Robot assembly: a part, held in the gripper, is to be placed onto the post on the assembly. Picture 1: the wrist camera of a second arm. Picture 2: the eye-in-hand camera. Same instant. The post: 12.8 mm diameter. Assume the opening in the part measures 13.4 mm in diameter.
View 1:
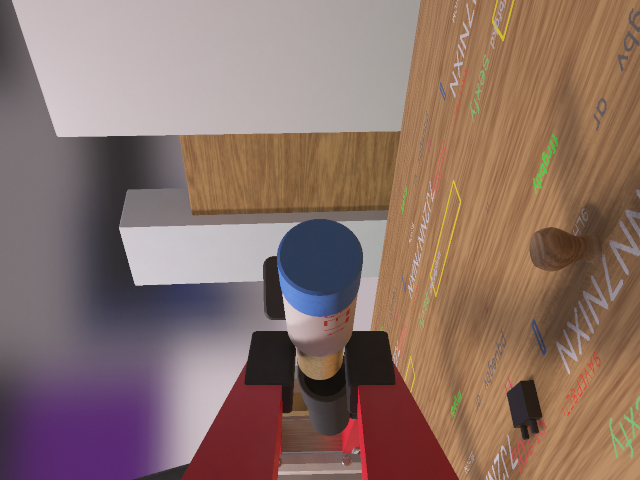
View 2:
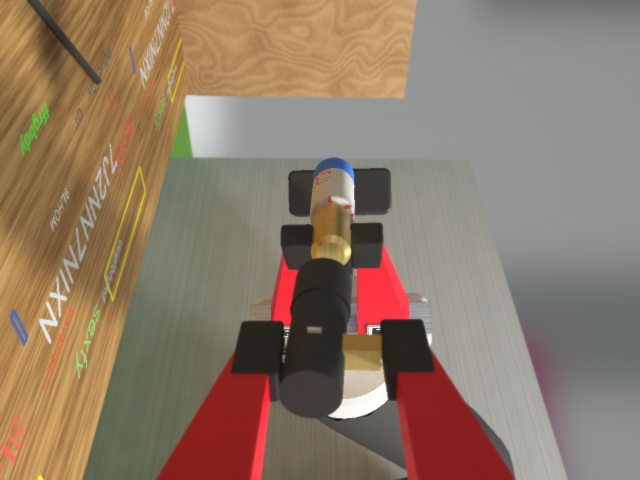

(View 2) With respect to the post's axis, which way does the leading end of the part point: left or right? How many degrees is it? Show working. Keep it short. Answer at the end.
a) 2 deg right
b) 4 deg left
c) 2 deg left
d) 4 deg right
Leading end at [324, 280]
30 mm back along its center line: [316, 347]
If it were straight, that would be at [320, 344]
The difference has a component of 4.4 px left
At about 3.93 px/mm, that's 4.4 / 3.93 = 1.1 mm
Its tail end leans asin(1.1 / 30) = 2° that way, so its leading end points right
So: a
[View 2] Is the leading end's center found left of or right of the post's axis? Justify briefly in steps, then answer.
Leading end at [324, 280], post at [330, 255]
Gap along the axis ≈ 15.4 mm
Pushed straight on, it lands at [325, 255]
Its miss has a component of 5.2 px left
Scale that way ≈ 3.13 px/mm
Offset = 5.2 / 3.13 = 1.7 mm
So: left
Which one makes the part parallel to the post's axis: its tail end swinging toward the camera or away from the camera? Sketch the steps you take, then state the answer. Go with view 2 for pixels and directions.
If it were straight, the part would be seen about 32° from end-on
It's seen about 35° from end-on
Its tail end leans 35 - 32 = 3° away from the camera, so its leading end points toward the camera
So: toward
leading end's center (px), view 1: [325, 374]
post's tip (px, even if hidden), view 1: [320, 359]
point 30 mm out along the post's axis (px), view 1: [320, 387]
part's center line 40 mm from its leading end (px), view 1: [329, 410]
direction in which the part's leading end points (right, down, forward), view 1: [-0.04, -0.51, -0.86]
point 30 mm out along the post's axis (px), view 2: [328, 309]
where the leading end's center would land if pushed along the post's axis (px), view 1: [325, 359]
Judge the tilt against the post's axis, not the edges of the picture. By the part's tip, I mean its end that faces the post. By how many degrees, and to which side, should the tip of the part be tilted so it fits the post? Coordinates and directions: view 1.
2° to the right
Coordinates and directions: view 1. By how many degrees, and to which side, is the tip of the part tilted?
2° to the left
